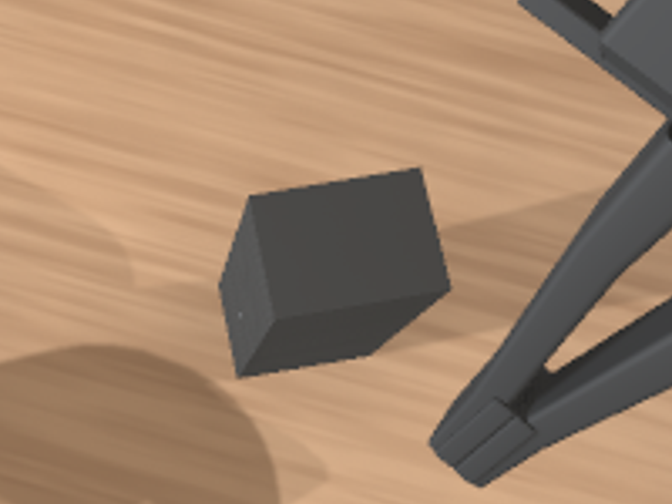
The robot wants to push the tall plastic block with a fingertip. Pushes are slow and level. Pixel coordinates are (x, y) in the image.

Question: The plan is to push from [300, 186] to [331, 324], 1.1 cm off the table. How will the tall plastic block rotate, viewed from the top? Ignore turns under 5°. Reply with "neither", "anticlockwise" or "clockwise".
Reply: clockwise
